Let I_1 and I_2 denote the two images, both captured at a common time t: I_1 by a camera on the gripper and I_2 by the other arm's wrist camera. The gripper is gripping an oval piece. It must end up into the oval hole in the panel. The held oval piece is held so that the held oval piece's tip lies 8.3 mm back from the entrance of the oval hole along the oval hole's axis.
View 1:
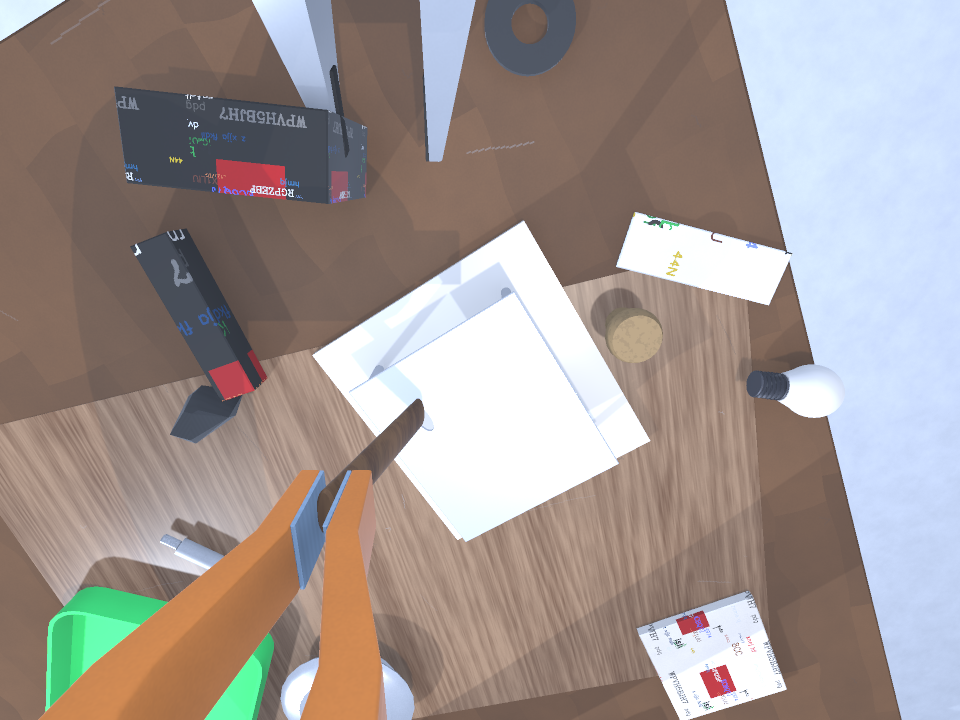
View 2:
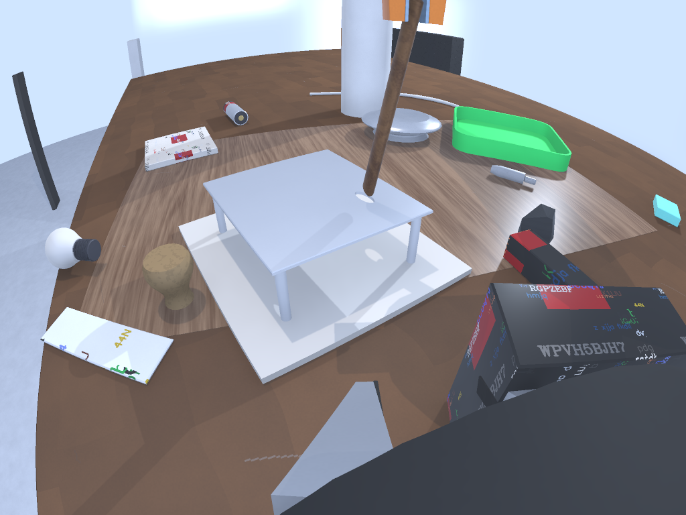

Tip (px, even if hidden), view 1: (418, 412)
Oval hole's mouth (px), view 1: (423, 419)
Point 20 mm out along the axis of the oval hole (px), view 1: (418, 440)
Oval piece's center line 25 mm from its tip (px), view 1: (401, 431)
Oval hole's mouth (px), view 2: (364, 197)
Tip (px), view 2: (368, 189)
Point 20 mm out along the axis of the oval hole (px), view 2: (366, 161)
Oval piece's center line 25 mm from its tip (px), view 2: (379, 145)
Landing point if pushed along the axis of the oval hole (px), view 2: (367, 203)
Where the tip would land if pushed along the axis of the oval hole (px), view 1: (420, 404)

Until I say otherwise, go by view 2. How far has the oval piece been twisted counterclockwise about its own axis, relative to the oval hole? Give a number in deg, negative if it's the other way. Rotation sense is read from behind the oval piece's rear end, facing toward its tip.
-32

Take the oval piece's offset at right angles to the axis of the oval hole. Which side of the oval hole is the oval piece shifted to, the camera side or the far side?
The camera side, 7 mm.

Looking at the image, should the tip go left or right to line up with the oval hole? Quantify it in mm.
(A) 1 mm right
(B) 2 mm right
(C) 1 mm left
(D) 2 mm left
D

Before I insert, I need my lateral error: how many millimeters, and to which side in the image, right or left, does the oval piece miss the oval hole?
2 mm, right

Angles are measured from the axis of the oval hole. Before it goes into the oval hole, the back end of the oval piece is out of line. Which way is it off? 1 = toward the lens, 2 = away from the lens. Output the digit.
1

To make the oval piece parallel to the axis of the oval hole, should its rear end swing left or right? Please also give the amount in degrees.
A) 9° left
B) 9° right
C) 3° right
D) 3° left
A

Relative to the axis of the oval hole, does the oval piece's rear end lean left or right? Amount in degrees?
9° right
